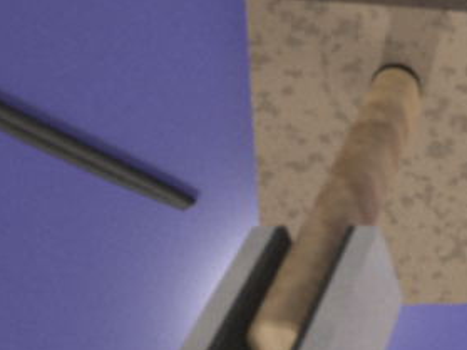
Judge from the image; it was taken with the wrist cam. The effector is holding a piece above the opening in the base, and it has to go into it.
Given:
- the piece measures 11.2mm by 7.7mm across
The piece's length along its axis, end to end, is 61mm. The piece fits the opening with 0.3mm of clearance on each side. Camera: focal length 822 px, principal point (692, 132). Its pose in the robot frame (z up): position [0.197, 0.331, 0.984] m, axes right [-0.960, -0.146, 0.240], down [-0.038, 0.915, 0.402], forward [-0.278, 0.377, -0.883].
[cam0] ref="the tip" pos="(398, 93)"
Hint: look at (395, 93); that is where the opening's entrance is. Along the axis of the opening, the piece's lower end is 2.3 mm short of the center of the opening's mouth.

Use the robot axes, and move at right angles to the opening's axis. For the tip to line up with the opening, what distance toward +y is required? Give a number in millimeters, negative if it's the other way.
0.9
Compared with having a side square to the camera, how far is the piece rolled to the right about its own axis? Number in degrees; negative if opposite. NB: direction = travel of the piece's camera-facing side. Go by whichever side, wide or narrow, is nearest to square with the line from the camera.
-28
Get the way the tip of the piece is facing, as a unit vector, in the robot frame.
[-0.15, -0.21, -0.97]
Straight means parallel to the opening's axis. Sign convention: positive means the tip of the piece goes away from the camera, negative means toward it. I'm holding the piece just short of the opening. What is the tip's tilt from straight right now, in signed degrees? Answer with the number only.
-14
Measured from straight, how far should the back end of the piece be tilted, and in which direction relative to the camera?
14°, toward the camera
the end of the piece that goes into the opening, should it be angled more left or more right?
left
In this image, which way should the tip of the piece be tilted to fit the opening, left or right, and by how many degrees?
Left, 6 degrees
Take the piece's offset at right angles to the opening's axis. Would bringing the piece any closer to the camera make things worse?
Yes
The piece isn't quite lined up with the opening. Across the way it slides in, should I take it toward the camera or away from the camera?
away
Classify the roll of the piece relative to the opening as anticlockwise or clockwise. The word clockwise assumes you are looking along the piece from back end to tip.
anticlockwise
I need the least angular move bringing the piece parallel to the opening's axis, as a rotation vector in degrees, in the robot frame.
[12, -9, 0]
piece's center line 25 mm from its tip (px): (361, 176)
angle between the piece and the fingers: 4°
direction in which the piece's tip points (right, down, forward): [-0.06, -0.57, 0.82]
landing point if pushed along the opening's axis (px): (399, 88)
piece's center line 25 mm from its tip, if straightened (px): (386, 149)
